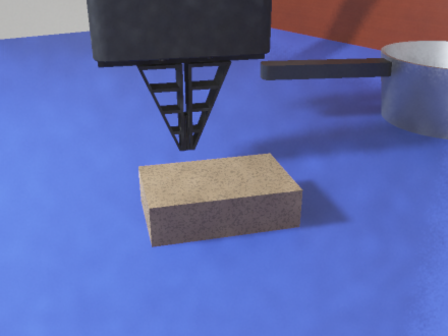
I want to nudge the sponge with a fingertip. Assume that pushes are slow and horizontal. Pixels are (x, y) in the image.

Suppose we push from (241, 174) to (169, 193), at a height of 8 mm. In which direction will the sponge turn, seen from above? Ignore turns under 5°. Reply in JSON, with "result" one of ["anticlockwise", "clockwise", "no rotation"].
{"result": "anticlockwise"}
